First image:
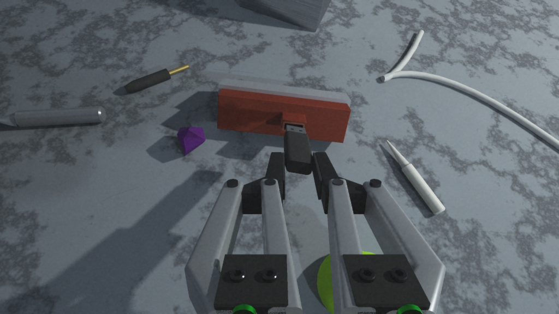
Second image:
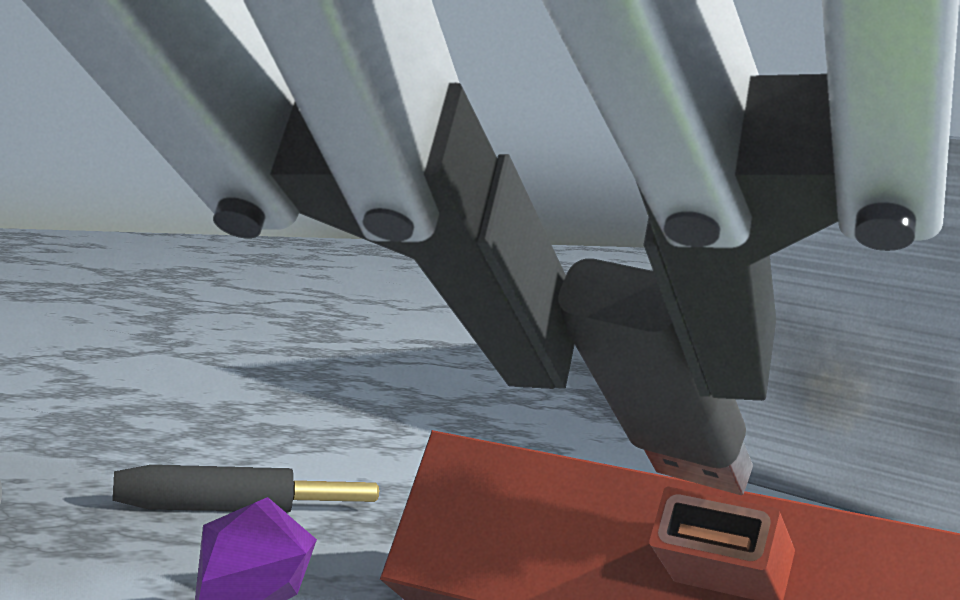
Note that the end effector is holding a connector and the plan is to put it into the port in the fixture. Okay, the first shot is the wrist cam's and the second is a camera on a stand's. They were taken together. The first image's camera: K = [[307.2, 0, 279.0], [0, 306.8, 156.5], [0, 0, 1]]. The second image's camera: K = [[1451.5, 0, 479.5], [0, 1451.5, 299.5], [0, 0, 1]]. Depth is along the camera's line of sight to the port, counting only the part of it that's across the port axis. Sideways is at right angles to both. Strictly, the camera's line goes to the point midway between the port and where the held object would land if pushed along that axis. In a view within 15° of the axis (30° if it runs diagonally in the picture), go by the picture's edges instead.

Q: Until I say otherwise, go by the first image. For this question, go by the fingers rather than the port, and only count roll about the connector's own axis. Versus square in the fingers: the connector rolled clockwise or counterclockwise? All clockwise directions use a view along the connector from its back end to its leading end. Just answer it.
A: Clockwise
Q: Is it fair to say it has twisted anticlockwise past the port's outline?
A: No
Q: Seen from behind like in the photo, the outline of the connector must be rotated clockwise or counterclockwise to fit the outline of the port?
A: counterclockwise
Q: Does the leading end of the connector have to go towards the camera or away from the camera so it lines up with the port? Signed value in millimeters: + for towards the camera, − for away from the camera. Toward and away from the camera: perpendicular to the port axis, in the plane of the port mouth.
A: -3.5
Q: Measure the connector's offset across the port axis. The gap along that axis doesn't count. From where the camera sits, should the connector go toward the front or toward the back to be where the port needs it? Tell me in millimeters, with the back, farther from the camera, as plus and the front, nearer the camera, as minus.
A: +3.5 mm
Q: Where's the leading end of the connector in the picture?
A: (295, 129)
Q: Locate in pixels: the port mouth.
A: (293, 127)
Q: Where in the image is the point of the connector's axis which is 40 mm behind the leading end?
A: (298, 159)
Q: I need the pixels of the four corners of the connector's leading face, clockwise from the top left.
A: (286, 124), (305, 128), (303, 134), (285, 131)
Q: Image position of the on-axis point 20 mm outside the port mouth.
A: (294, 139)
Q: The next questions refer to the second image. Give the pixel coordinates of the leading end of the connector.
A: (704, 468)
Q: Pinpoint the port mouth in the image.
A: (713, 527)
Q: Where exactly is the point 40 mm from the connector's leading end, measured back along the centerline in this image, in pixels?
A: (637, 330)
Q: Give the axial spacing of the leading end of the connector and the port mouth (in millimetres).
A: 12.6 mm
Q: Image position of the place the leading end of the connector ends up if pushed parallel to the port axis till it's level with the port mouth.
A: (720, 502)
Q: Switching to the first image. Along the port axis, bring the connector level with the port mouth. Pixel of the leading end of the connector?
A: (294, 122)
